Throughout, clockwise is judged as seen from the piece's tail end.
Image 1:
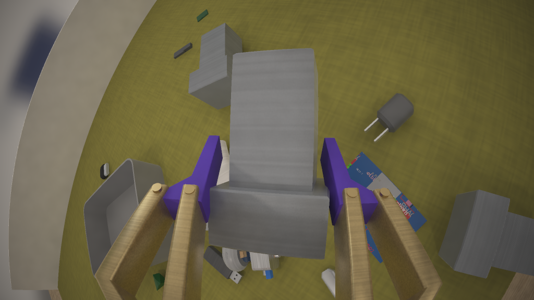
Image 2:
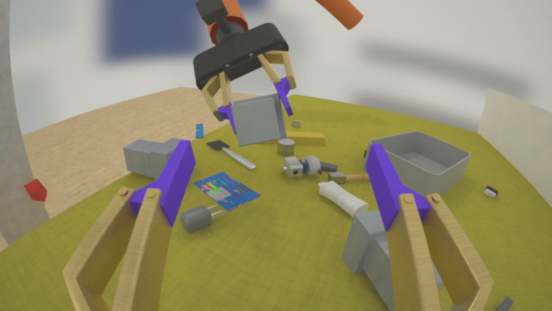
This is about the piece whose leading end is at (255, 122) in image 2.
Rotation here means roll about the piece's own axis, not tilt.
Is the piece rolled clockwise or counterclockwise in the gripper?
counterclockwise
